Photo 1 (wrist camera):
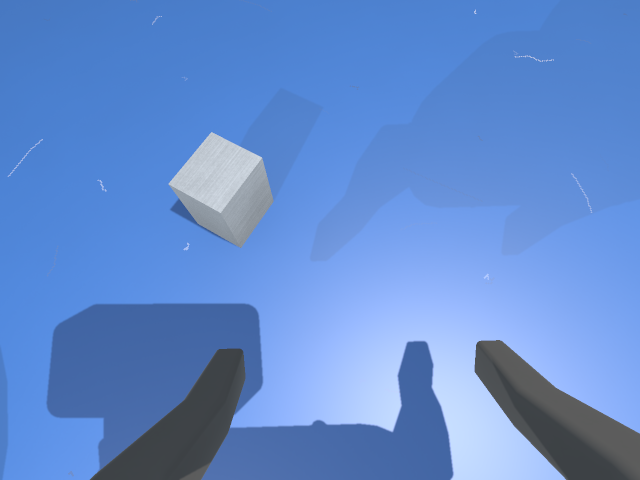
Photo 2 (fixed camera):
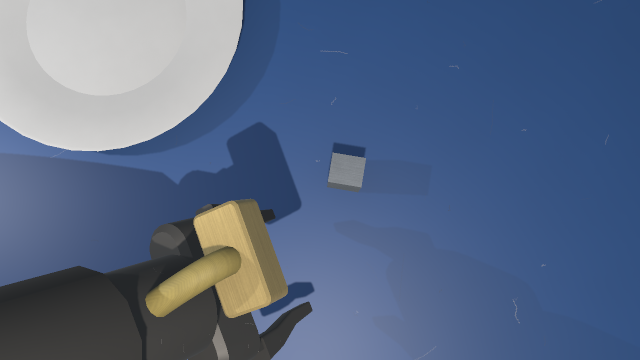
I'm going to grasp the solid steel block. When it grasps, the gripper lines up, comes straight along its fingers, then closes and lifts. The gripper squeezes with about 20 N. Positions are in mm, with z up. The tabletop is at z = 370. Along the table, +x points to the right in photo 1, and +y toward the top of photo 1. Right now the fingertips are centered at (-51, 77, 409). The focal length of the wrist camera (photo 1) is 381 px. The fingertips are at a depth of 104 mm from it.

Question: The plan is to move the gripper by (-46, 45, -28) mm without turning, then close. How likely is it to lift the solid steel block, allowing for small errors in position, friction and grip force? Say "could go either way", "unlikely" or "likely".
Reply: unlikely

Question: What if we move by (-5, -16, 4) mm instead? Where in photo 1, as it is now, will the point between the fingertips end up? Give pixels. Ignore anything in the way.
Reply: (343, 428)

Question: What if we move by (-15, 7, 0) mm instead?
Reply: (303, 335)

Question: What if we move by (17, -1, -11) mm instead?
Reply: (414, 367)
